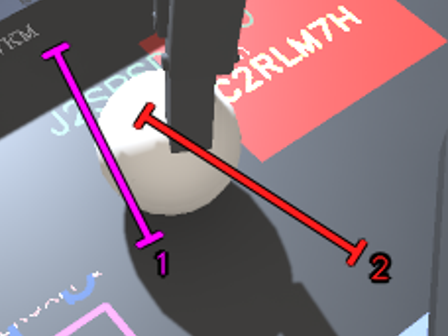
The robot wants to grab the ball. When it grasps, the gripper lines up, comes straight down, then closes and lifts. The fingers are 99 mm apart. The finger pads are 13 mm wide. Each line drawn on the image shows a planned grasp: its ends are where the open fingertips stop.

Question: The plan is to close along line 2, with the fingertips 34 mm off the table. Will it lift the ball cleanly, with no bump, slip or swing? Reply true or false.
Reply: false
